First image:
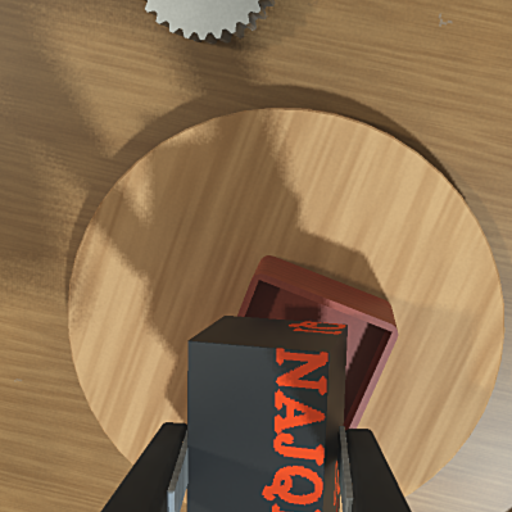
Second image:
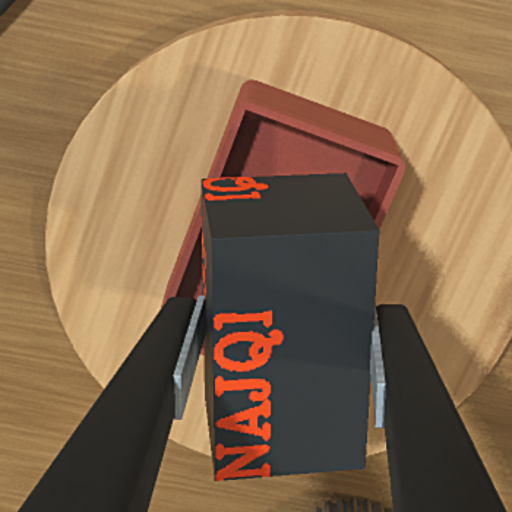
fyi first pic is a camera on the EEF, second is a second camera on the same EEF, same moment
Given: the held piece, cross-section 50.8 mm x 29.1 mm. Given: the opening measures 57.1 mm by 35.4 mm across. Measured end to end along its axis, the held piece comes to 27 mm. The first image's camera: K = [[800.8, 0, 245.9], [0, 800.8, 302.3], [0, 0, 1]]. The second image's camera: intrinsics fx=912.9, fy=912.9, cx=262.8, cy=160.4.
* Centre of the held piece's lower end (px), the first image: [282, 424]
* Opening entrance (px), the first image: [283, 405]
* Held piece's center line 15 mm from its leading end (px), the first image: [267, 446]
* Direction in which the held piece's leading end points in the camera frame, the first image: [0.26, -0.18, 0.95]
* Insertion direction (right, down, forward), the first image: [0.11, -0.25, 0.96]
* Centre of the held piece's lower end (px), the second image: [272, 288]
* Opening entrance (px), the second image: [276, 252]
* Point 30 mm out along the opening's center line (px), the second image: [275, 313]
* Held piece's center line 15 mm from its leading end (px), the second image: [283, 326]
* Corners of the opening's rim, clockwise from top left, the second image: [245, 109], [398, 165], [303, 382], [160, 333]
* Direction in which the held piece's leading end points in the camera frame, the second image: [-0.13, -0.36, 0.92]
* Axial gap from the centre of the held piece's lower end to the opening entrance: 15.8 mm
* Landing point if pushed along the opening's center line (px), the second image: [273, 258]
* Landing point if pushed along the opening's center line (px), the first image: [286, 399]

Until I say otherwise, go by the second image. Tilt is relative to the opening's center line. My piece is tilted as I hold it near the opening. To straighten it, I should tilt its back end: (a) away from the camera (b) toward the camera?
b

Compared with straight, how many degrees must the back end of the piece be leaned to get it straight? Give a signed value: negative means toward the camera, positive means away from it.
-4°

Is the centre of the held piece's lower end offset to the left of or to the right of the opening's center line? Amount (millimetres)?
0.6 mm left

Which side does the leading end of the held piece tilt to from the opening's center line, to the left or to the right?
Left

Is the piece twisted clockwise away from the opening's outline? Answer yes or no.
No

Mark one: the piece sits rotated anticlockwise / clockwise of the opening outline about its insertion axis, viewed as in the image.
anticlockwise

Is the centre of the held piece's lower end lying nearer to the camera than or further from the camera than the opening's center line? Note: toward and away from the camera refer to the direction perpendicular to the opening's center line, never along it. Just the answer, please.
Further

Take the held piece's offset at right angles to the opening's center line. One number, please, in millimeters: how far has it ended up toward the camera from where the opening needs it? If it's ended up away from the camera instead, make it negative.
-1.5 mm

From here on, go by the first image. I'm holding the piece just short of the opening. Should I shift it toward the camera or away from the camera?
I should shift it away from the camera.

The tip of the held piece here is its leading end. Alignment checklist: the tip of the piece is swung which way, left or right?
right
